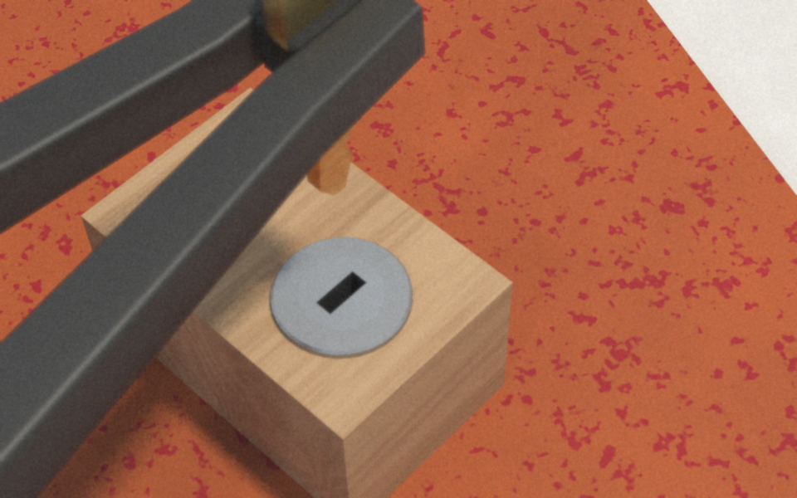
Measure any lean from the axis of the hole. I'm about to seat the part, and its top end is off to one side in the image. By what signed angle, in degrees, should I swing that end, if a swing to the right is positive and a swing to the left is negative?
-2.4°

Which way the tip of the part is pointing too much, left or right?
It points too much to the left.

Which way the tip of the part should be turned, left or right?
It should be turned to the right.

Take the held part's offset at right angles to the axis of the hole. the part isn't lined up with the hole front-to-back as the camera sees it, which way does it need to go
forward, toward the camera

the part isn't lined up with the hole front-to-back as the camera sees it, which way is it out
back, away from the camera

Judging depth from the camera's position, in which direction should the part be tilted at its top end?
Toward the camera's position
